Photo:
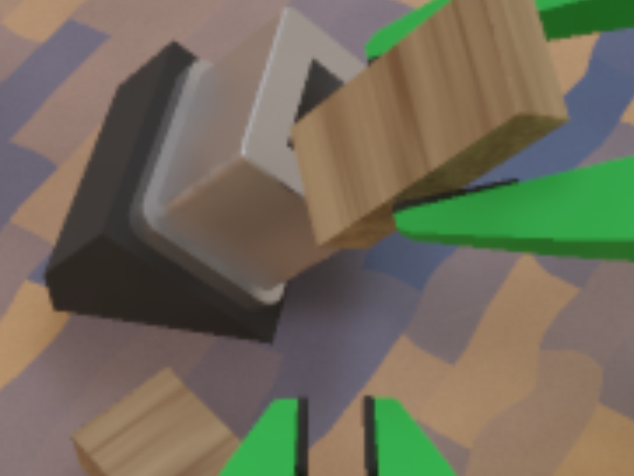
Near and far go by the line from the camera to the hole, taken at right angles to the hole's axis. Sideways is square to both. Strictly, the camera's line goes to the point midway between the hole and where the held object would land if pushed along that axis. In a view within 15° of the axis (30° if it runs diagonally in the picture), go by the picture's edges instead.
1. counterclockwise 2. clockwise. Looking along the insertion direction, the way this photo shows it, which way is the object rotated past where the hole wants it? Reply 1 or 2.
1

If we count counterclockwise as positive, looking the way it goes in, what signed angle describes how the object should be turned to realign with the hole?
-31°

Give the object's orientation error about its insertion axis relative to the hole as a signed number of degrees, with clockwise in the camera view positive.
-31°

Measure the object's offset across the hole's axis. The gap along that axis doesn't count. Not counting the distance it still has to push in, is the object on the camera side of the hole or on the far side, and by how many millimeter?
On the camera side, 15 mm.

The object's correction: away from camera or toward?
Away from the camera.

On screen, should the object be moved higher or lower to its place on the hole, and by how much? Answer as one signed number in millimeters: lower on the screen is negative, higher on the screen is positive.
+8 mm

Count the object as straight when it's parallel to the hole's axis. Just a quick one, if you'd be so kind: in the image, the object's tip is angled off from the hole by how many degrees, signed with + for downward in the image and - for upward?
+3°

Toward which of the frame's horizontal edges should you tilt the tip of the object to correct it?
Toward the top edge

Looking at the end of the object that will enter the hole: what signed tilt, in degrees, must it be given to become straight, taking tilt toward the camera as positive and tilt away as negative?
4°

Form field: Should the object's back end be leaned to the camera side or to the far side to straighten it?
The back end should be leaned 4° to the far side.

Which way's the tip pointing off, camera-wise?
Away from the camera.
